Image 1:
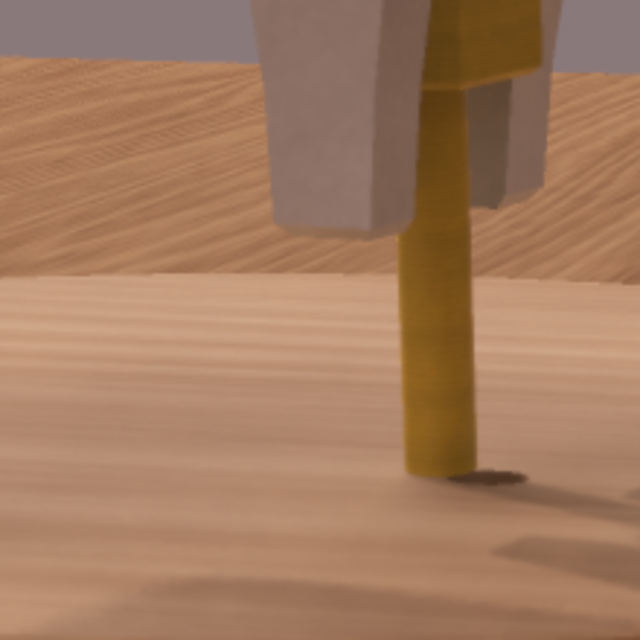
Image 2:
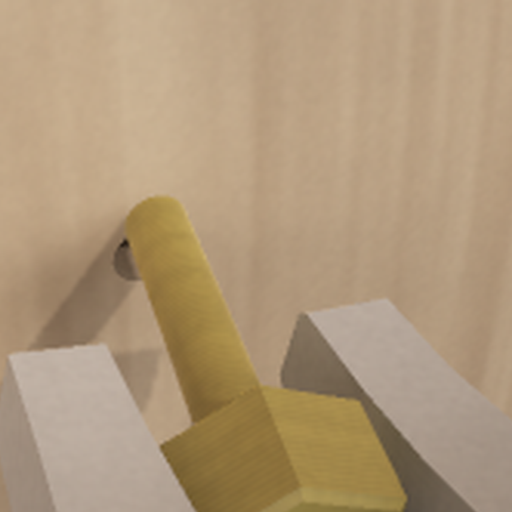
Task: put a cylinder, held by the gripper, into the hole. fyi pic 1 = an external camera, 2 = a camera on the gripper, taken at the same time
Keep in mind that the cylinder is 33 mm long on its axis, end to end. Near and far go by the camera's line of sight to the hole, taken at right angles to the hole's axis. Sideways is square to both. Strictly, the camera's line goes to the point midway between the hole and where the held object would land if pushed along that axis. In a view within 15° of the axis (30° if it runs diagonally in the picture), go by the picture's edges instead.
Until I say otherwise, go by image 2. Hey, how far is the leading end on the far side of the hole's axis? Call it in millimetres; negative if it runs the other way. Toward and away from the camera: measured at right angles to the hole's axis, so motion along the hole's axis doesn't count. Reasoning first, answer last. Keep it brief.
Image 2: leading end at x=155, y=221, hole at x=146, y=253
Image 1: leading end at x=441, y=467, hole at x=488, y=477
Let g be the gap along the axis, d the offset away from image 2's camera, and s the offset to the right in image 2
s ≈ 1.6 mm
In image 2 it looks -1.7 mm out along the axis: 0.68 g + 0.73 d - 0.01 s = -1.7
In image 1 it looks 0.6 mm out along the axis: 0.98 g + 0.03 d + 0.18 s = 0.6
Solving: g = 0.4 mm, d = -2.7 mm
Final answer: -2.7
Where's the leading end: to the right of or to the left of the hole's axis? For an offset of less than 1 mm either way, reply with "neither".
Right
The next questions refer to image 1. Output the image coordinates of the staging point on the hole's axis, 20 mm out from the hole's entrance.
x=492, y=144
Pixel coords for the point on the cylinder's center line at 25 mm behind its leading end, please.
x=427, y=55
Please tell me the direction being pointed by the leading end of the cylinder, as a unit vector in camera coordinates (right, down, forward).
[0.04, 0.95, 0.32]
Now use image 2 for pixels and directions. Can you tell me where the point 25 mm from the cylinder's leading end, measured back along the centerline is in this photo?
x=253, y=476
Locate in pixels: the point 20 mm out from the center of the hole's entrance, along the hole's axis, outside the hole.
x=248, y=443
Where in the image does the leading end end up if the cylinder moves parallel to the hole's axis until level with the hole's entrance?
x=153, y=218
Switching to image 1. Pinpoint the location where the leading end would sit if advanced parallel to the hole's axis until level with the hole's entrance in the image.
x=441, y=473
